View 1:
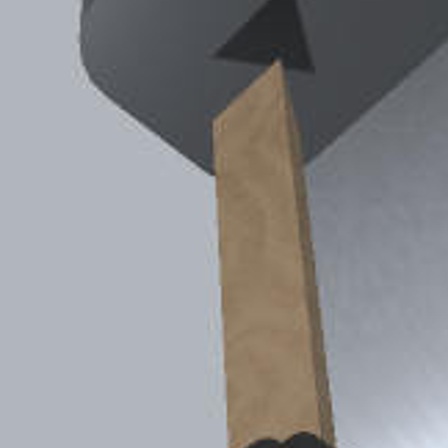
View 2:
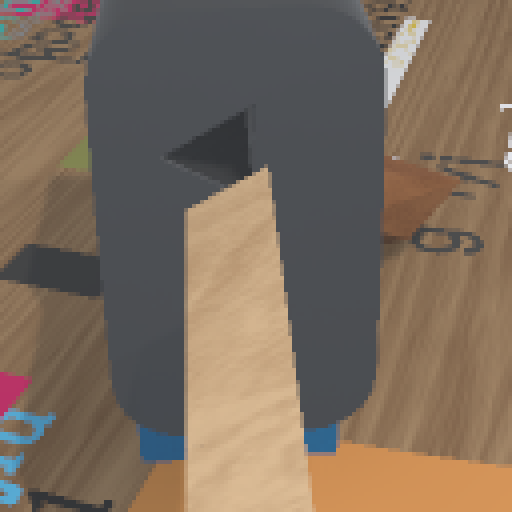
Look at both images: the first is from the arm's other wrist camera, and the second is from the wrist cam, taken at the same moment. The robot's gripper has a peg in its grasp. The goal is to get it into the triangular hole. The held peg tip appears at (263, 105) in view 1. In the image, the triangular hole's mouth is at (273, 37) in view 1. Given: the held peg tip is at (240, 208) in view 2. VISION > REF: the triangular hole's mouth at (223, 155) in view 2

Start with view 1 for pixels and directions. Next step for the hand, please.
Move the peg 1.4 mm right. Then push it straight in.

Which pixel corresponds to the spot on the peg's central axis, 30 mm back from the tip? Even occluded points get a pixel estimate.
(284, 325)

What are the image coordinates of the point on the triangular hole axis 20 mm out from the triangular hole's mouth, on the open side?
(285, 159)

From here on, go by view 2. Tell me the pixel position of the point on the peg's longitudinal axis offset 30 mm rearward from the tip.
(259, 437)

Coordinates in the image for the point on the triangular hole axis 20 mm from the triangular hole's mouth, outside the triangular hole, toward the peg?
(230, 268)

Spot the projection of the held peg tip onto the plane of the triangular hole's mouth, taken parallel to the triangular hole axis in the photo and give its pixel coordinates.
(235, 147)

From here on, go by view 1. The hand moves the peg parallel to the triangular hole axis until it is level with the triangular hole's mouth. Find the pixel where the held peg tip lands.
(257, 36)
